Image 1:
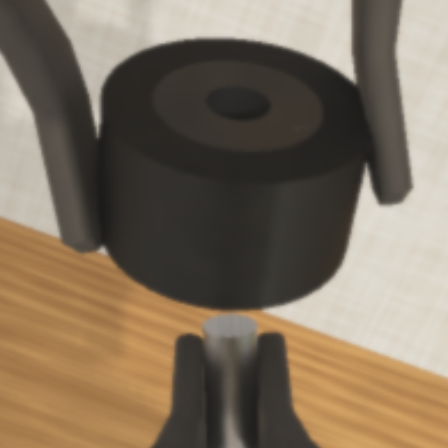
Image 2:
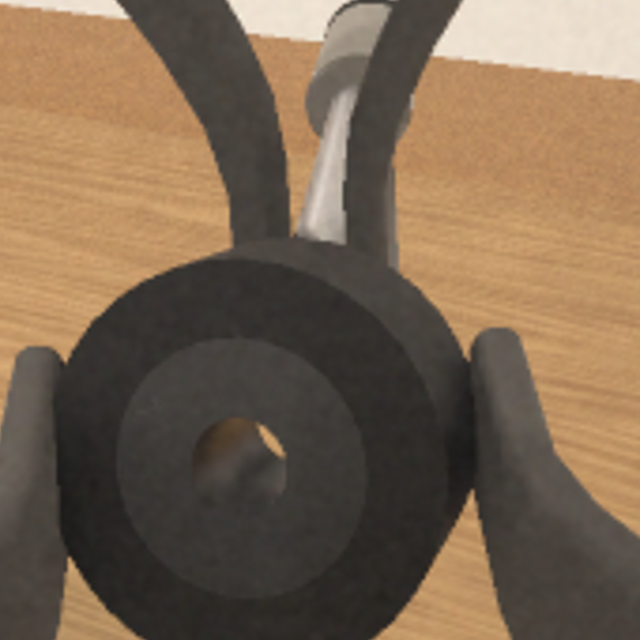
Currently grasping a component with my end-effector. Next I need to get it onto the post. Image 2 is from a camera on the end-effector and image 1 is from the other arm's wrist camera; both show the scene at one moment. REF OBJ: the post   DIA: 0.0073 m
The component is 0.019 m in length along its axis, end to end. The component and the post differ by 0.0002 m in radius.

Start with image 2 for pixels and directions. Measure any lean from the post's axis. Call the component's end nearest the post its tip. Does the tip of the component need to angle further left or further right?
Further left

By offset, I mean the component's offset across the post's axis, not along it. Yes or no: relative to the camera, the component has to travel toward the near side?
Yes

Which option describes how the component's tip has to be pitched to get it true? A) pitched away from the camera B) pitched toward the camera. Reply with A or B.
B

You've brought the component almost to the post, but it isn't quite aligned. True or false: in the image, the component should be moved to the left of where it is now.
True

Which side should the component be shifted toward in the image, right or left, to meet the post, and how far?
Left, 1.1 mm

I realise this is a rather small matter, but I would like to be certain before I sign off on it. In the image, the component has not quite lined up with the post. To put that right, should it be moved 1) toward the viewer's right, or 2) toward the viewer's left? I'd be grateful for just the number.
2
